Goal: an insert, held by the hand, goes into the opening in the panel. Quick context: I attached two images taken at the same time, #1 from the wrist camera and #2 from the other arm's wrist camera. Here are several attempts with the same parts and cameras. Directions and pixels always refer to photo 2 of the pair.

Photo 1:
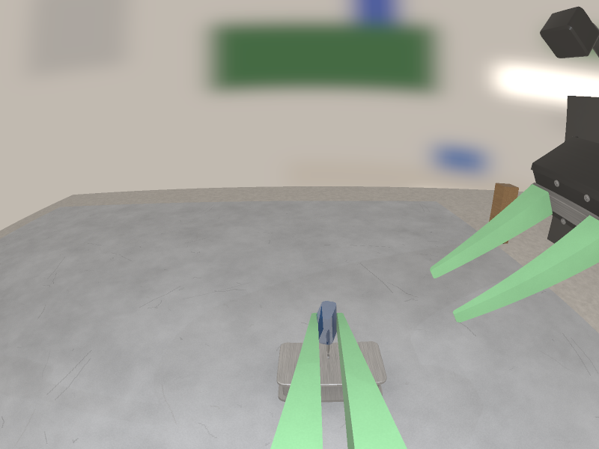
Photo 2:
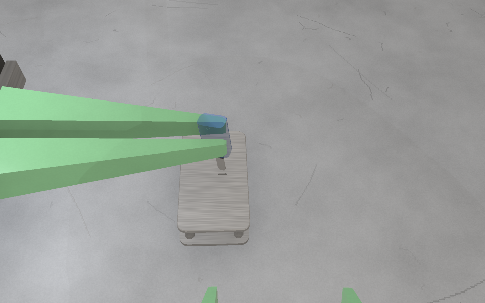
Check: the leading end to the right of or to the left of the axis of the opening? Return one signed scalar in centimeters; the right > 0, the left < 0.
-0.01
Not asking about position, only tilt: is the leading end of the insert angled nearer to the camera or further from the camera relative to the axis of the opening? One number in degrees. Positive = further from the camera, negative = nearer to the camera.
-5
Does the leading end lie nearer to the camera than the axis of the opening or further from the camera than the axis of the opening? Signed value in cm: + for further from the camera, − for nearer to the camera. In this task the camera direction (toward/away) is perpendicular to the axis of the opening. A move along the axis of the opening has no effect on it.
0.00
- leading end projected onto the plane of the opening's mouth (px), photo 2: (222, 174)

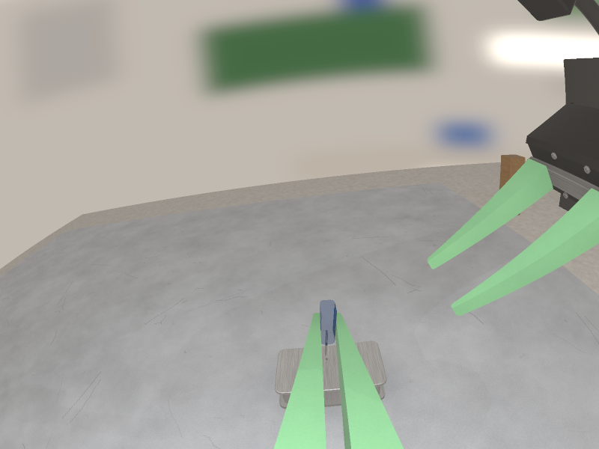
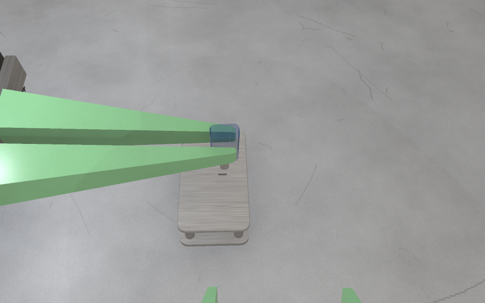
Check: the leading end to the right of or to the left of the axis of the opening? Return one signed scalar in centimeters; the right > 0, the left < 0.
0.11
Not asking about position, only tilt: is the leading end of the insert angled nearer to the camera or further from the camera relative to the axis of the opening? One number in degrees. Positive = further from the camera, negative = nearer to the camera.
7
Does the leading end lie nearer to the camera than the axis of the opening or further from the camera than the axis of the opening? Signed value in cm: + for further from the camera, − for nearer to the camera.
0.03
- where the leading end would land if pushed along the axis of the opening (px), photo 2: (224, 173)

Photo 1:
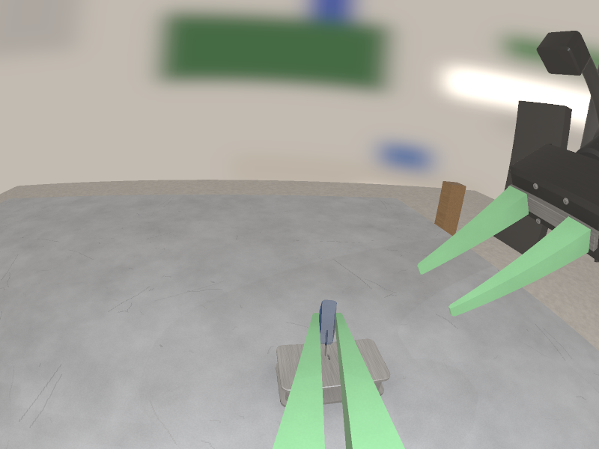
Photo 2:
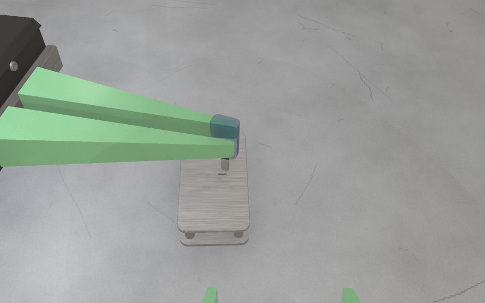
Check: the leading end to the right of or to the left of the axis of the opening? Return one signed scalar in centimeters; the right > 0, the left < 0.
0.14
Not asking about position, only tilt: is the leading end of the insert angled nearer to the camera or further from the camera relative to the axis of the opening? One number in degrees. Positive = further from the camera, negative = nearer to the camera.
-4
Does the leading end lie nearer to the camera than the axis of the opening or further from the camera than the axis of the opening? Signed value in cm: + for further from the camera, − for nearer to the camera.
0.18
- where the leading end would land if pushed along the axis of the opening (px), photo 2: (224, 171)

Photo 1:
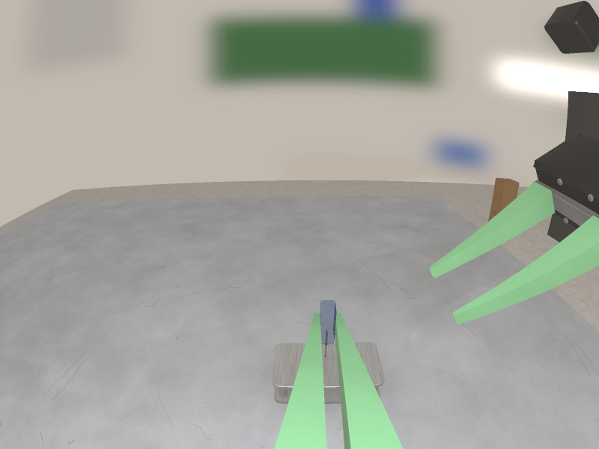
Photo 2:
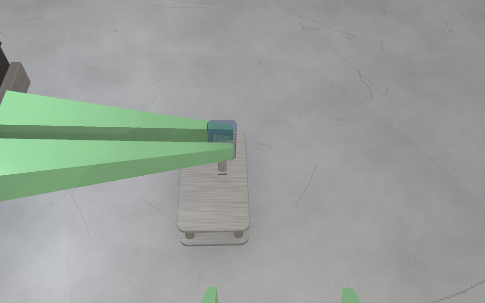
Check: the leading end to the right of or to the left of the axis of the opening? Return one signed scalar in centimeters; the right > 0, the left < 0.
0.00
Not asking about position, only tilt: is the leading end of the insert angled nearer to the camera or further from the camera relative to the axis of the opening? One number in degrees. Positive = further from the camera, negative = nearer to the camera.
0
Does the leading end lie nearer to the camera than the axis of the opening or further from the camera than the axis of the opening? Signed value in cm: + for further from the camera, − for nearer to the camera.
0.00
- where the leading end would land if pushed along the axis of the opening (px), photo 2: (222, 174)

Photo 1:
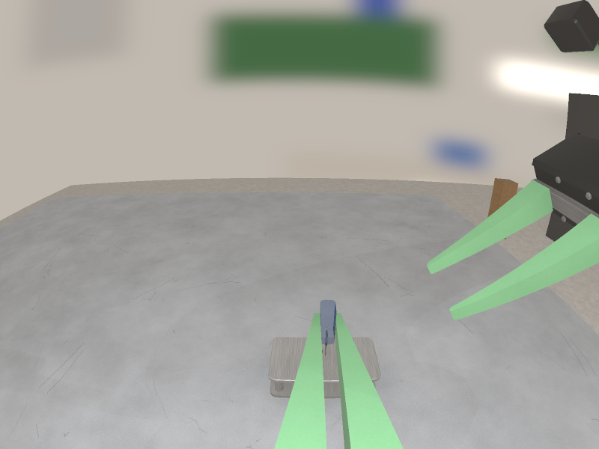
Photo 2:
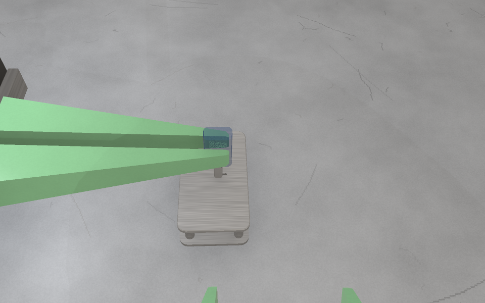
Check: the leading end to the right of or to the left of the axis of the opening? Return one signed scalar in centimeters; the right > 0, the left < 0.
-0.23
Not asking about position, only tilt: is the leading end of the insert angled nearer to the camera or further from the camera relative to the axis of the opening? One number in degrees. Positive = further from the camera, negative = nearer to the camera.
-1
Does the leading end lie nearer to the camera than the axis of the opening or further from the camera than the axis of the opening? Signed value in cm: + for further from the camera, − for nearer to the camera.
-0.22
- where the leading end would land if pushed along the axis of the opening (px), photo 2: (218, 177)

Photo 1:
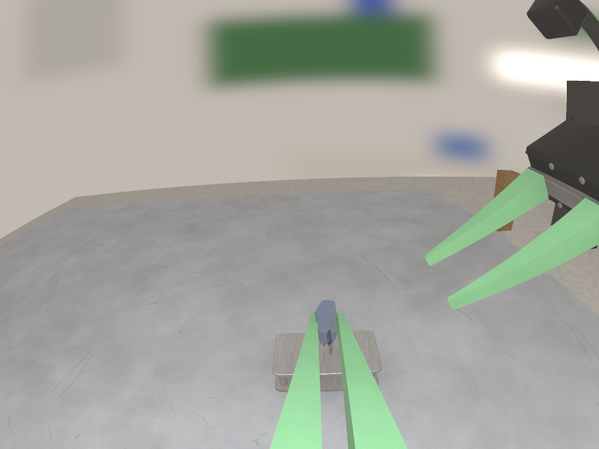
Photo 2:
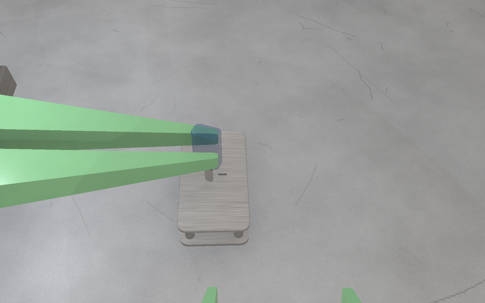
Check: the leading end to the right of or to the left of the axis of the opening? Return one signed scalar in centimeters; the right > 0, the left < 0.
-0.73
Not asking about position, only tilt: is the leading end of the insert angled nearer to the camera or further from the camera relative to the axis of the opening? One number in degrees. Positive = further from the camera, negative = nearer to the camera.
-6
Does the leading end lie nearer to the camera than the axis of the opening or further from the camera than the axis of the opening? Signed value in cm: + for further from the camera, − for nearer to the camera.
-0.42
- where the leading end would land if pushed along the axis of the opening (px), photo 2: (209, 181)
